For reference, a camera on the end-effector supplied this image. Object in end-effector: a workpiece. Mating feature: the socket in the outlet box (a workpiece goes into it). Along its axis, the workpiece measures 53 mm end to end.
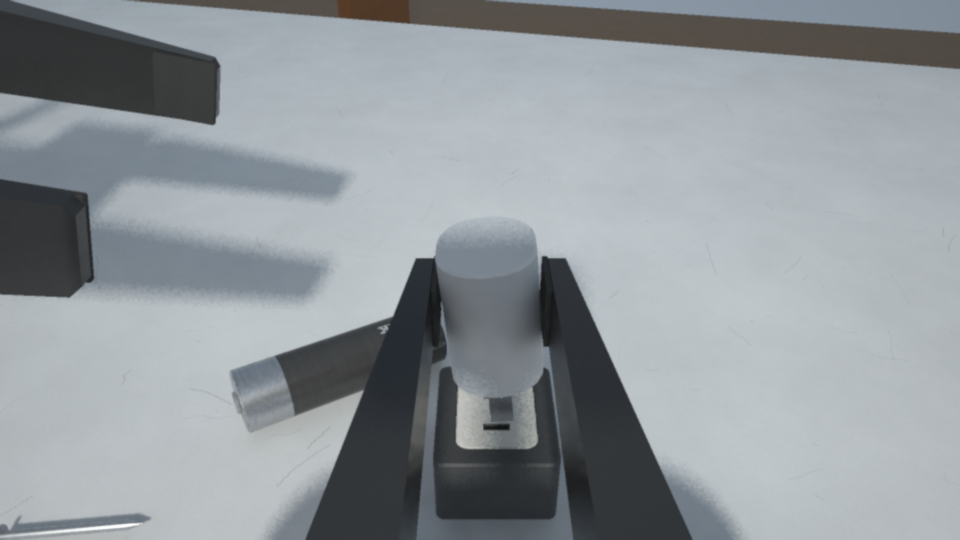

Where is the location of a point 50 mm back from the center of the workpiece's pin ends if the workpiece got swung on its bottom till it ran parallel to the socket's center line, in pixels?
(505, 255)

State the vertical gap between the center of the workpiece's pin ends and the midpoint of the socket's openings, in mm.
3 mm

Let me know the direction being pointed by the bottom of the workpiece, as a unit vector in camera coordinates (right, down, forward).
[0.09, 0.84, 0.53]

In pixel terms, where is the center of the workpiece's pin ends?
(501, 404)

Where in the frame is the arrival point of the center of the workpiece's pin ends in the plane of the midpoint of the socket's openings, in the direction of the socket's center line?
(501, 410)

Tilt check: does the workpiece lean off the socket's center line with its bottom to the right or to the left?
right

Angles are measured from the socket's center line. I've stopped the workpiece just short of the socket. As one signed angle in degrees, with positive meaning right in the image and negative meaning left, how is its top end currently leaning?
-5°

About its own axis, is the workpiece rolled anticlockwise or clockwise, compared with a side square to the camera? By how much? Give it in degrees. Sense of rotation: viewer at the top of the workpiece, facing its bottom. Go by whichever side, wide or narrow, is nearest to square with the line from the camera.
clockwise, 2°

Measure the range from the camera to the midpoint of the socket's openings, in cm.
19.8 cm

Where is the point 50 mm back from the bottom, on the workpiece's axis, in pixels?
(486, 255)

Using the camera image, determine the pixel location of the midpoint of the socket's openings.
(496, 410)

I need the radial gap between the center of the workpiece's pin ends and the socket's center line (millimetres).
2 mm

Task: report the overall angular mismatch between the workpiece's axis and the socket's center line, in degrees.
5°
